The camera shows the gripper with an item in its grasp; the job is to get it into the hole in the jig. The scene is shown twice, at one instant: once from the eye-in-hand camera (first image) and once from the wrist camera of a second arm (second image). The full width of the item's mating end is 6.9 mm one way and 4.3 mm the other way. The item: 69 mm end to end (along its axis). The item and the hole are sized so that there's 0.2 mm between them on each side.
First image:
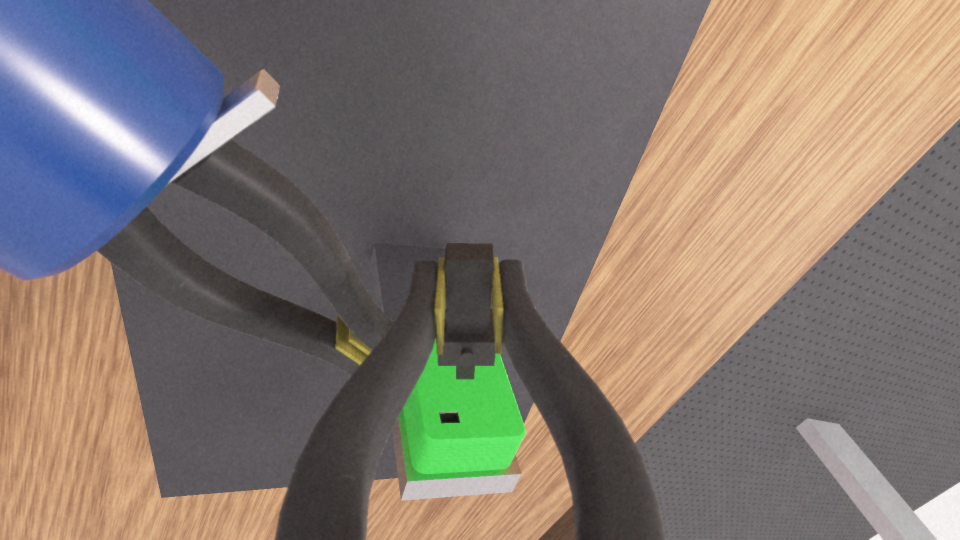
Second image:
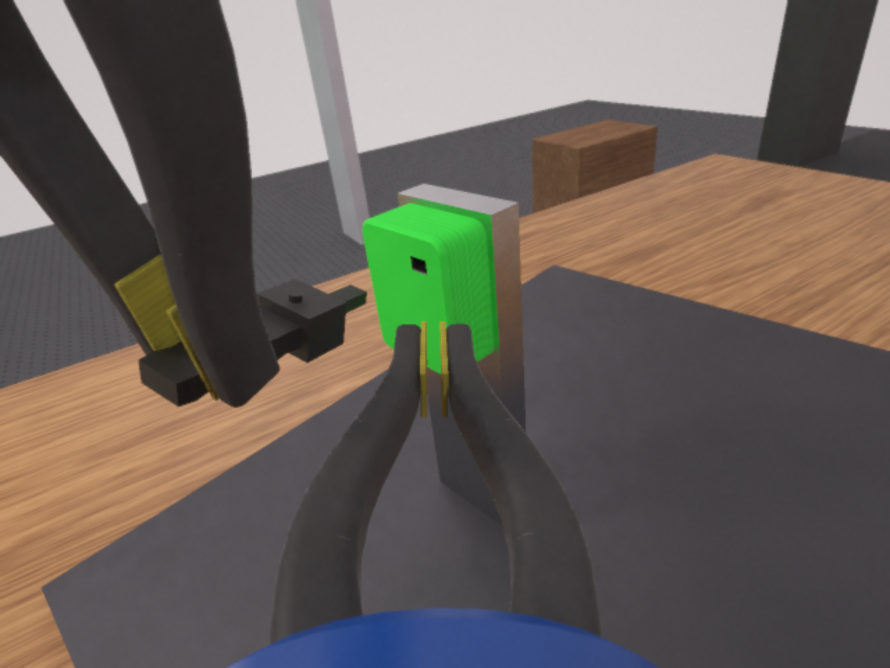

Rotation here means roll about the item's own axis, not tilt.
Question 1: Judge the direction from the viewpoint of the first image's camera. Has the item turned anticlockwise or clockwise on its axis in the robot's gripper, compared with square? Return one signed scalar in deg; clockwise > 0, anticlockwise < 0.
0

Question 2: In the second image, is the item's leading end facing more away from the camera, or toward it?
Away
